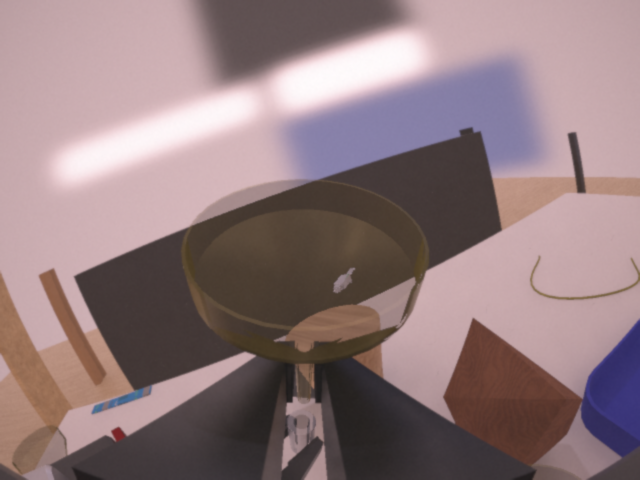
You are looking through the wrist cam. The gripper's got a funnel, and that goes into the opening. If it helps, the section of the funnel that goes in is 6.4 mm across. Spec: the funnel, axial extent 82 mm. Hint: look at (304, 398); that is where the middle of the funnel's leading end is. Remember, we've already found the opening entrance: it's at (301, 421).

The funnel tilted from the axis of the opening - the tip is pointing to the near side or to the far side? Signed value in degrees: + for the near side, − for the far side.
-1
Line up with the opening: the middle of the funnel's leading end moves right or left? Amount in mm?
1.1 mm left
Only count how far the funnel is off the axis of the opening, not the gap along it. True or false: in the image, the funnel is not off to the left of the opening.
True
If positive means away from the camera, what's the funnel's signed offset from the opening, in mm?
+1.7 mm
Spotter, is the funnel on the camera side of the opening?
No
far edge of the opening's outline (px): (301, 414)
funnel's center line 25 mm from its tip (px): (304, 368)
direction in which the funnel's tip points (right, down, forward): [-0.04, 0.81, 0.58]
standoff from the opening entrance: 21.8 mm
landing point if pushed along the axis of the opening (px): (303, 418)
